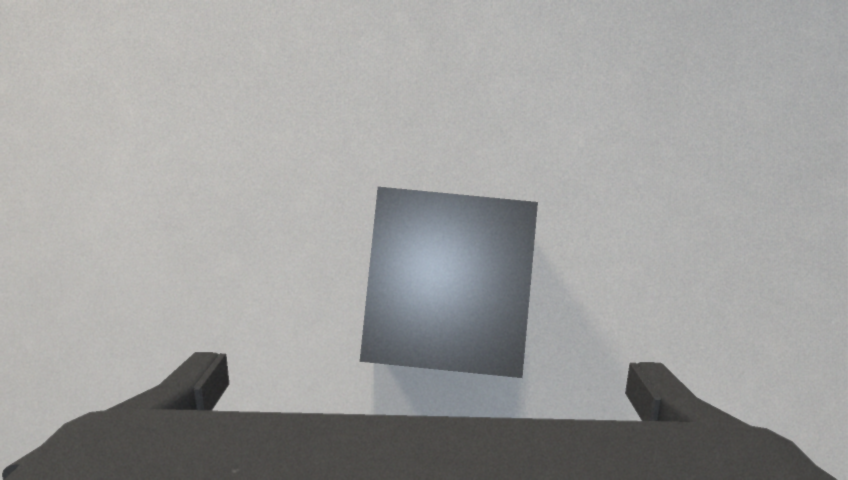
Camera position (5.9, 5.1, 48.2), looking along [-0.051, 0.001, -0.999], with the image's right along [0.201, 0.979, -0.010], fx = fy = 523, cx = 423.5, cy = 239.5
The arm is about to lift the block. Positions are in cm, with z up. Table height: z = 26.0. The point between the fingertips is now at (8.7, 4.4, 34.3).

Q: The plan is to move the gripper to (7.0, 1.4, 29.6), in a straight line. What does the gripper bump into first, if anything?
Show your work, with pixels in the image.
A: Path of the gripper's tip: (426, 372) to (332, 316)
Height above the table: 8.3 cm to 3.6 cm
After 4.8 cm, a finger hits the block at (510, 340).
Answer: The block

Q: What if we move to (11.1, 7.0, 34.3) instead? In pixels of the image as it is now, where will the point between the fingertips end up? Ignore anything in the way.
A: (540, 444)

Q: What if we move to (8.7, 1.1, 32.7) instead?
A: (313, 385)

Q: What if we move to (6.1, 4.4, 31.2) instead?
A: (411, 276)

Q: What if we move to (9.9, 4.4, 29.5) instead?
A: (434, 380)
